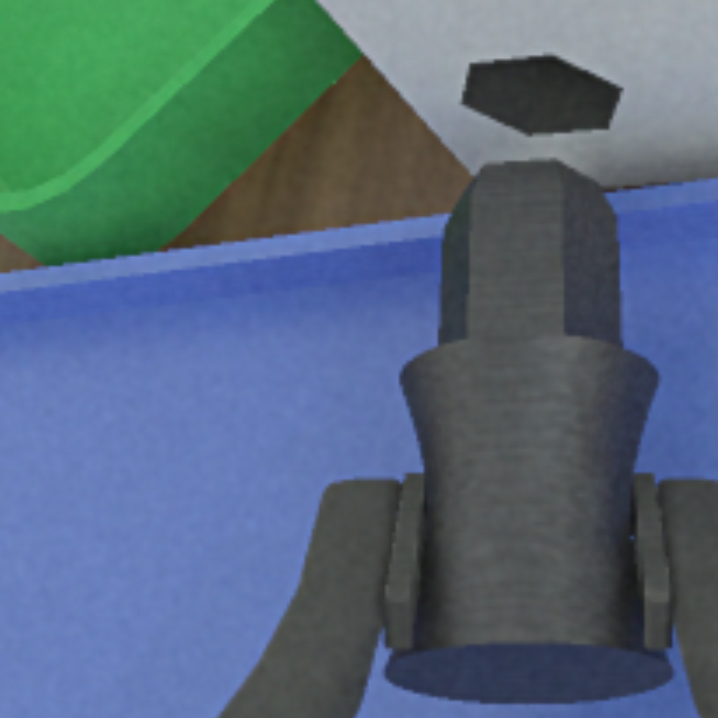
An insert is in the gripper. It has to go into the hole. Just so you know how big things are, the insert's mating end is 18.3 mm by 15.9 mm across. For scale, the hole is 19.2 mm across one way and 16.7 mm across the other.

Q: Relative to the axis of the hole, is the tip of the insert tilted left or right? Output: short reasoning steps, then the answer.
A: Tip at (529,187)
30 mm back along its center line: (529,497)
If it were straight, that would be at (494,495)
The difference has a component of 35.0 px right
At about 10.87 px/mm, that's 35.0 / 10.87 = 3.2 mm
Its tail end leans asin(3.2 / 30) = 6° that way, so its tip points left
So: Left
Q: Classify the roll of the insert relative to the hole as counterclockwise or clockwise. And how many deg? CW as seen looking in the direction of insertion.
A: Clockwise, 13°
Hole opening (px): (540,96)
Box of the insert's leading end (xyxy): [465, 158, 594, 214]
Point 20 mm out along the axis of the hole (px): (519,277)
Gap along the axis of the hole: 10.4 mm
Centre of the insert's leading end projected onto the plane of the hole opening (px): (540,96)
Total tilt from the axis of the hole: 6°
